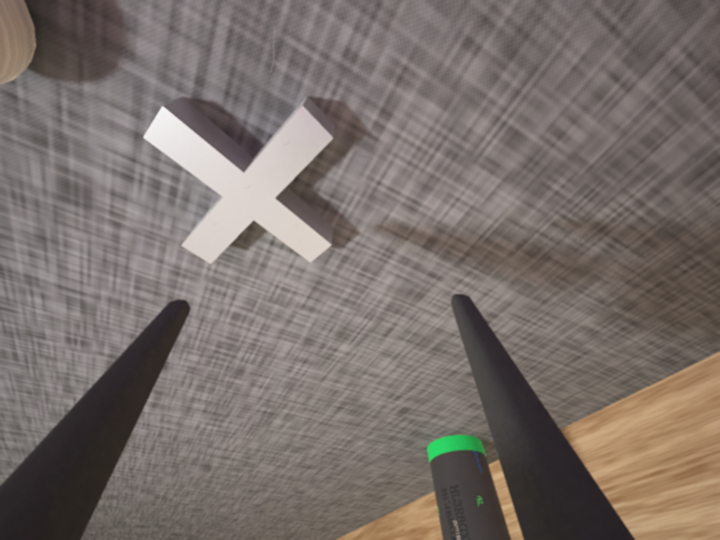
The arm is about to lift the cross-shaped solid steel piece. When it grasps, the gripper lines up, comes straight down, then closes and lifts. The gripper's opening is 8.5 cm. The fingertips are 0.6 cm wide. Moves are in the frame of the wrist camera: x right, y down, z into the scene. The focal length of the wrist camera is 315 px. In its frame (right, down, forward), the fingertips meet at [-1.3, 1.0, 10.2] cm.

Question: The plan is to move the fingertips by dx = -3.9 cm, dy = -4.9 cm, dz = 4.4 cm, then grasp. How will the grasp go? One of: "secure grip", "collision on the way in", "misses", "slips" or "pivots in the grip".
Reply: secure grip
